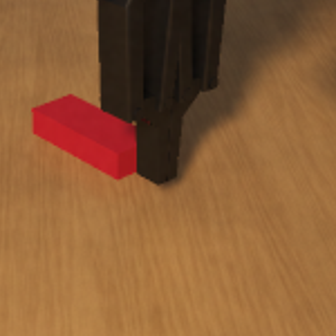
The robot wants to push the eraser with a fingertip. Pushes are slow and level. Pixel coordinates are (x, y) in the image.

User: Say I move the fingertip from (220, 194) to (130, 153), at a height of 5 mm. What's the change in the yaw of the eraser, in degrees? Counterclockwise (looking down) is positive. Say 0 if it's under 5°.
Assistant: 0
